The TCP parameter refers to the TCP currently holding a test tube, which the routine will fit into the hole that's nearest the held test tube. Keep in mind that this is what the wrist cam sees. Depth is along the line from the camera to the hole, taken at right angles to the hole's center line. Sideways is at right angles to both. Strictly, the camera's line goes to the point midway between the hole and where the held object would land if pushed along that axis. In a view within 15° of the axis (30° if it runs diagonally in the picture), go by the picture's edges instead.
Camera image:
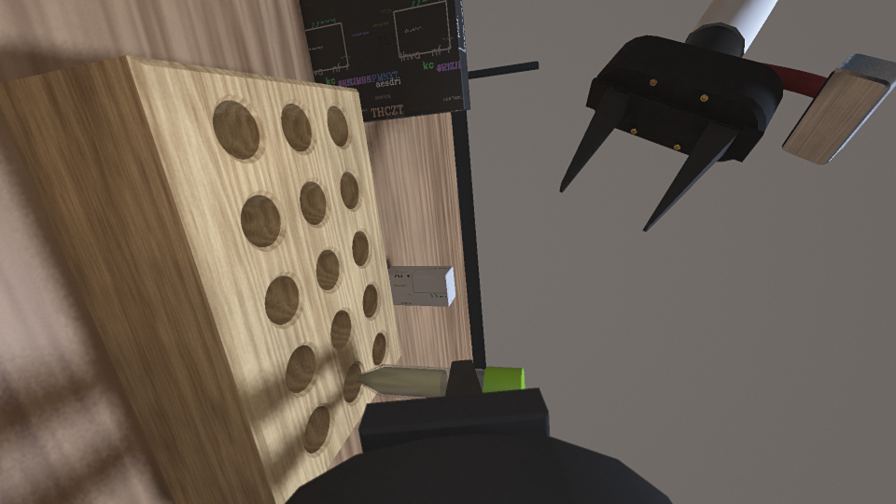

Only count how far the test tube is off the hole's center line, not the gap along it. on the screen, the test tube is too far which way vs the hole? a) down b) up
b

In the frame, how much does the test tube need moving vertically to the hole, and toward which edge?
2 mm, toward the bottom edge

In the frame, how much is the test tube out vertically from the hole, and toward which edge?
2 mm, toward the top edge
